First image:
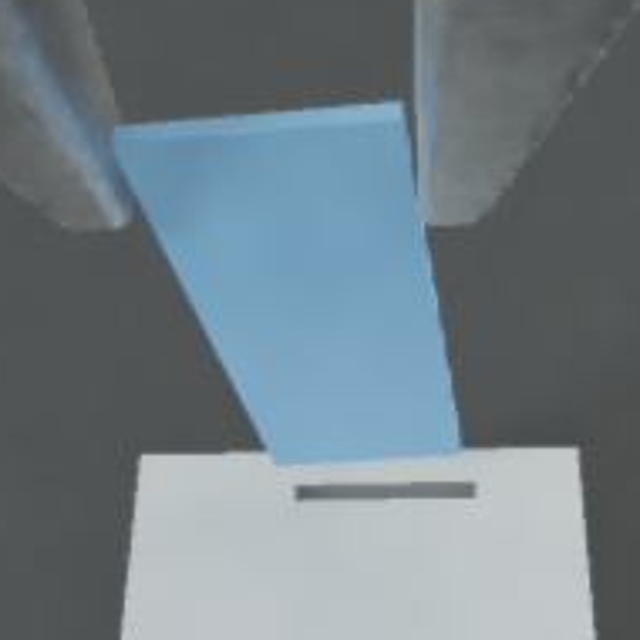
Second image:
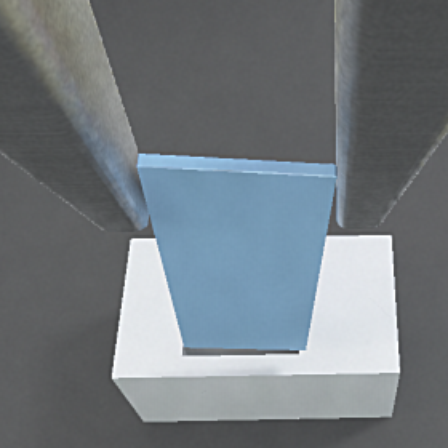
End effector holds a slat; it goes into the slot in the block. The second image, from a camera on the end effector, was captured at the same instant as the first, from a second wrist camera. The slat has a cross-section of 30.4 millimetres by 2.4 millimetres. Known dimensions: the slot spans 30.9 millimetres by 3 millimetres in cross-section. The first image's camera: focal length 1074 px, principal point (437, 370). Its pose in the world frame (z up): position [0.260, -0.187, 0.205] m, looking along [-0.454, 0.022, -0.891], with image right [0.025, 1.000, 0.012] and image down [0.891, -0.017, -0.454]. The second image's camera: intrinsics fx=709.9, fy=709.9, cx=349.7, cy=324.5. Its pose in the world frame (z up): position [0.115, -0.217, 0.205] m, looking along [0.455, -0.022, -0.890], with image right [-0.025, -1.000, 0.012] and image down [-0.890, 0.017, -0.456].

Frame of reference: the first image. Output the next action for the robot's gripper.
Tilt the slat's tail end 6° to the right and 5° toward the viewer, pivoting on its leading end. Move the slat 2.2 mm to the right and 3.1 mm toward the viewer. Then push it straight in.
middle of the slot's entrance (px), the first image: (385, 491)
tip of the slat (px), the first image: (368, 454)
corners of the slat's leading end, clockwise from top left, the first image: (276, 453), (461, 442), (461, 455), (276, 467)
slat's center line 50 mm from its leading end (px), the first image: (306, 273)
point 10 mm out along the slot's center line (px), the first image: (383, 469)
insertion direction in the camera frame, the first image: [-0.01, 0.45, 0.89]
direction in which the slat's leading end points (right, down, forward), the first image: [0.10, 0.51, 0.85]
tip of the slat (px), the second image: (245, 344)
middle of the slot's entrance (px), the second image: (240, 350)
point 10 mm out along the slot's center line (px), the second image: (235, 333)
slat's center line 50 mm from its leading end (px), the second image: (241, 248)
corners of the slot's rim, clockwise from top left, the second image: (182, 346), (299, 344), (299, 354), (181, 356)
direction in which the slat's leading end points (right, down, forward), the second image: [-0.12, 0.39, 0.91]
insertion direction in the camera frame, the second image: [-0.01, 0.46, 0.89]
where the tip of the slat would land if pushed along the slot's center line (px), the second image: (249, 359)
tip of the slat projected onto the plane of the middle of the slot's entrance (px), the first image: (370, 475)

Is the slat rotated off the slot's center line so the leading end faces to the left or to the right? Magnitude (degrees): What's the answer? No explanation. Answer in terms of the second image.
left, 5°
